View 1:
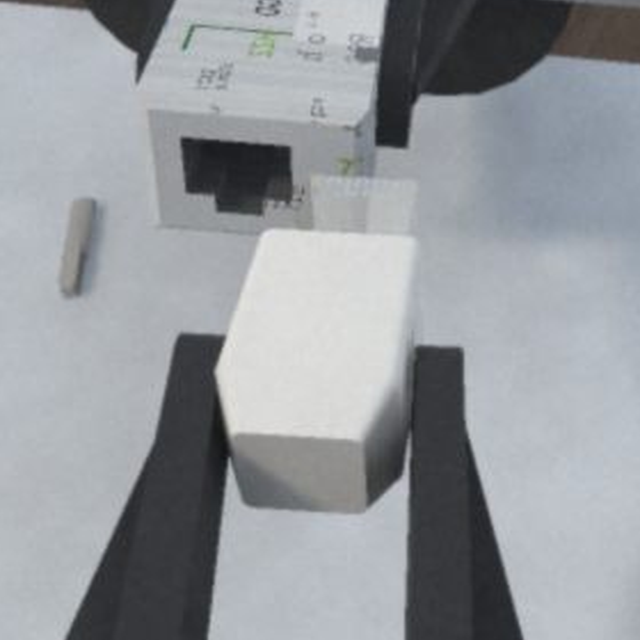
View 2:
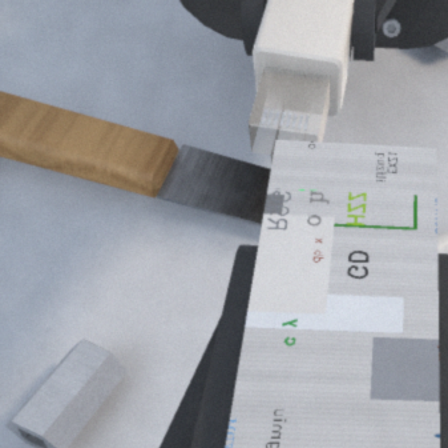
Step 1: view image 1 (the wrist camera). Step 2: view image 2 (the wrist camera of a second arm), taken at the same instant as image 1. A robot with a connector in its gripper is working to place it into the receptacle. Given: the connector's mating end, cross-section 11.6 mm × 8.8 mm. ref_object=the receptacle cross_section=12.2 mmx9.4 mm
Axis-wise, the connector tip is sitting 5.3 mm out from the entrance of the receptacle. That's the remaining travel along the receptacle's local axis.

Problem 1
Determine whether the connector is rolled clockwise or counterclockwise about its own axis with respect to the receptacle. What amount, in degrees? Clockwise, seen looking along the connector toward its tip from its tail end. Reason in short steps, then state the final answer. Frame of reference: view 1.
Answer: Across its tip, its midline runs from [312, 199] to [418, 205]
Matched to the receptacle, that would run from [312, 196] to [418, 208]
So it's rolled about 4° counterclockwise
So: counterclockwise, 4°
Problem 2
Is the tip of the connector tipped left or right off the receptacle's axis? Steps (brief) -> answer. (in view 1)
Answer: Tip at [365, 202]
30 mm back along its center line: [322, 384]
If it were straight, that would be at [340, 384]
The difference has a component of 17.9 px left
At about 11.13 px/mm, that's 17.9 / 11.13 = 1.6 mm
Its tail end leans asin(1.6 / 30) = 3° that way, so its tip points right
So: right
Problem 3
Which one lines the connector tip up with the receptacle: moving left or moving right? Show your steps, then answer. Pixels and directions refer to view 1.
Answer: Tip at [365, 202], receptacle at [237, 170]
Gap along the axis ≈ 5.3 mm
Pushed straight in, it lands at [368, 176]
Its miss has a component of 129.9 px right
Scale that way ≈ 9.07 px/mm
Offset = 129.9 / 9.07 = 14.3 mm
So: left
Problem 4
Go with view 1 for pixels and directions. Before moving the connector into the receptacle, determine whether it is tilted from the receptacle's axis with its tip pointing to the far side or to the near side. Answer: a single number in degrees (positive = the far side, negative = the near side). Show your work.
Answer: Tip at [365, 202]
30 mm back along its center line: [322, 384]
If it were straight, that would be at [340, 384]
The difference has a component of 4.3 px to the far side
At about 8.24 px/mm, that's 4.3 / 8.24 = 0.5 mm
Its tail end leans asin(0.5 / 30) = 1° that way, so its tip points to the near side
So: -1
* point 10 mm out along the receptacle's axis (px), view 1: [222, 220]
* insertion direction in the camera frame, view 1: [0.02, -0.71, 0.71]
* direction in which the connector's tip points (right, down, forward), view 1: [0.07, -0.71, 0.70]
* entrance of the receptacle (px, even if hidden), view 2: [369, 173]
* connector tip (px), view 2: [284, 143]
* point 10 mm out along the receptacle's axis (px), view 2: [371, 131]
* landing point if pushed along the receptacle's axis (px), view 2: [280, 166]
